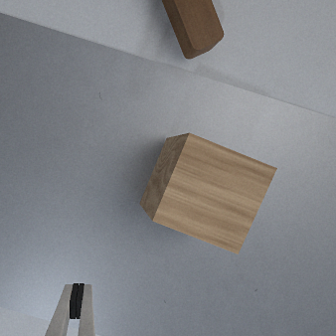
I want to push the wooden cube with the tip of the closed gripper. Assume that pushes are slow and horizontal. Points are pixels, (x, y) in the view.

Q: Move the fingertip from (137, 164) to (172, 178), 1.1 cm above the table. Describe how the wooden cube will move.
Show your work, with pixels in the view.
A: In the view, it goes mostly right.
The center of mass is at (197, 188). Projected to the push's height, it's at (189, 185).
The push's line passes through the center of mass.
Pushing right, through the center of mass, slides it with almost no turn.
Answer: It slides along with almost no turn.
